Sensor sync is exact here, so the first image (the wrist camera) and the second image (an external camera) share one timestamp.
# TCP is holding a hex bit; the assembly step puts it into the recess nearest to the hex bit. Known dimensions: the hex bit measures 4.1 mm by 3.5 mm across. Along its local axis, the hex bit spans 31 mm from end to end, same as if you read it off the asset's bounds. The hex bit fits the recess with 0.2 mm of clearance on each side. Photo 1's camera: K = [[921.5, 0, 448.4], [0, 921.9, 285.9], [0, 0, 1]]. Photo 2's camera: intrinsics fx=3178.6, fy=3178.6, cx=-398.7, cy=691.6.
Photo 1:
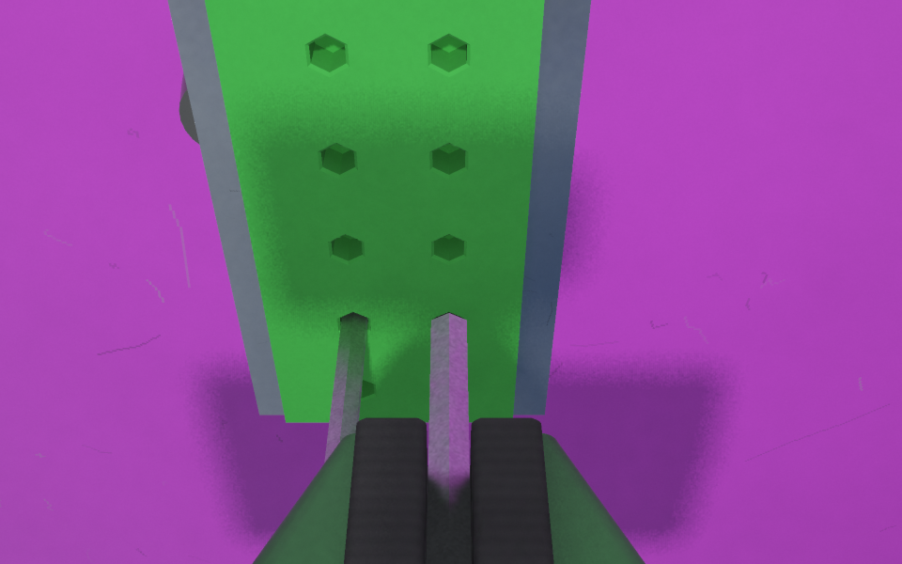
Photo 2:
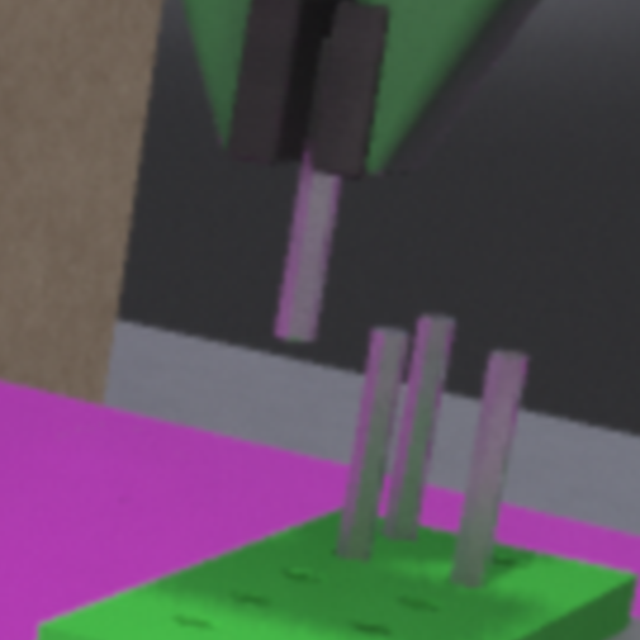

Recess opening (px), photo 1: (448, 161)
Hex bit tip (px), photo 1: (448, 325)
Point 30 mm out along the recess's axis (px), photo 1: (448, 339)
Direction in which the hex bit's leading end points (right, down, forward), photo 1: [0.00, -0.68, 0.73]
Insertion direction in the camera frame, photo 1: [0.00, -0.68, 0.73]
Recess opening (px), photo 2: (252, 597)
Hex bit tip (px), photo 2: (294, 338)
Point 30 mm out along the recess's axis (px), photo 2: (297, 320)
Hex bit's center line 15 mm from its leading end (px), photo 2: (317, 195)
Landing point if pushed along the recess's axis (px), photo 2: (252, 597)
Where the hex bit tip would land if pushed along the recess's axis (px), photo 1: (448, 161)
